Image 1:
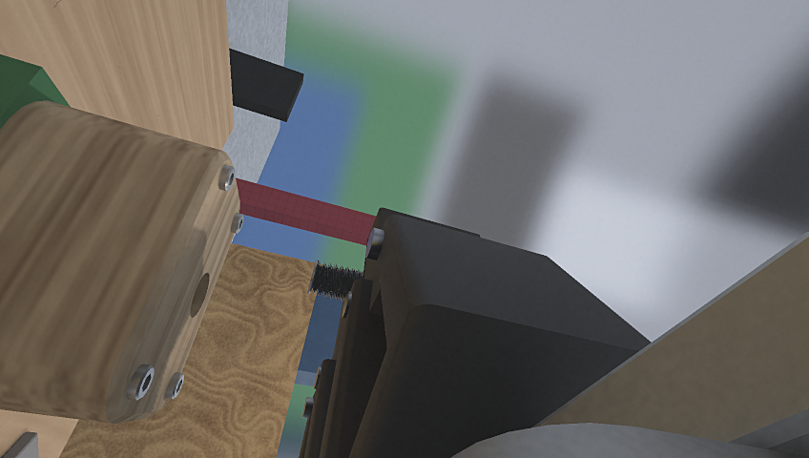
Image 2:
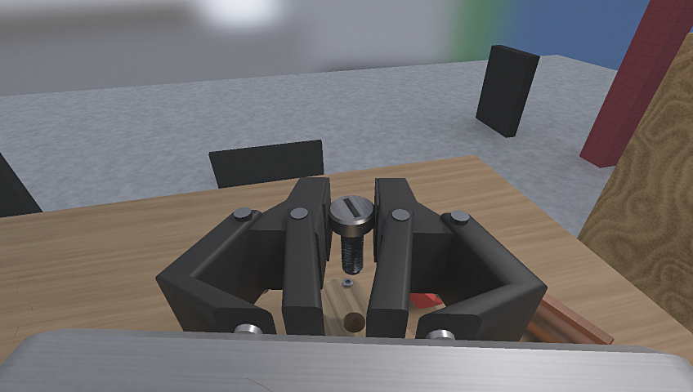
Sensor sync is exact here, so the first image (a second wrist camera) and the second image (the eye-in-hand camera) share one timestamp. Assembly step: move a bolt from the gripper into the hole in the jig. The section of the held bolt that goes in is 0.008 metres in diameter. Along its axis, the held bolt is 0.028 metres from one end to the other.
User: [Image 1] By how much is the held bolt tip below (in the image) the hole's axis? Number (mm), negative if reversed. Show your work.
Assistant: Tip at [311, 276], hole at [200, 294]
Gap along the axis ≈ 19.1 mm
Pushed straight in, it lands at [220, 255]
Its miss has a component of 42.6 px up in the image
Scale that way ≈ 5.18 px/mm
Offset = 42.6 / 5.18 = 8.2 mm
Answer: -8.2

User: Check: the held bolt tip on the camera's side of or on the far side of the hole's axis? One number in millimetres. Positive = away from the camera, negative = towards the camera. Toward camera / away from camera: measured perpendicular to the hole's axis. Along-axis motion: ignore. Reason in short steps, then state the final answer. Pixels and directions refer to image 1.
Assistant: Image 1: tip at [311, 276], hole at [200, 294]
Image 2: tip at [352, 267], hole at [354, 322]
Let g be the gap along the axis, d the offset away from image 1's camera, and s the offset downward in image 1
s ≈ -8.2 mm
In image 1 it looks 19.7 mm out along the axis: 0.97 g + 0.23 d + 0.01 s = 19.7
In image 2 it looks -0.5 mm across the axis (right is positive): 0.81 d + 0.59 s = -0.5
Solving: g = 19.1 mm, d = 5.4 mm
Answer: 5.4
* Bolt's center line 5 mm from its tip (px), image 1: [333, 281]
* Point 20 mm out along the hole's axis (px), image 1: [305, 316]
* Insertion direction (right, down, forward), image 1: [-0.94, -0.25, -0.22]
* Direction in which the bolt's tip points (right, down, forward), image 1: [-0.94, -0.25, -0.21]
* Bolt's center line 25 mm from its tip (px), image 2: [351, 214]
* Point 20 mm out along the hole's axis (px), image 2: [354, 287]
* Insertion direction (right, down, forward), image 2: [0.02, 0.82, 0.58]
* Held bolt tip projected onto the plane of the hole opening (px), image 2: [352, 300]

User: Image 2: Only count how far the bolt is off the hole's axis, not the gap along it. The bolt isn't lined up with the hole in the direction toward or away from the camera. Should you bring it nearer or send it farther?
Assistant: Nearer

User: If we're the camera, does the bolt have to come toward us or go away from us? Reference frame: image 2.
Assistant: toward us
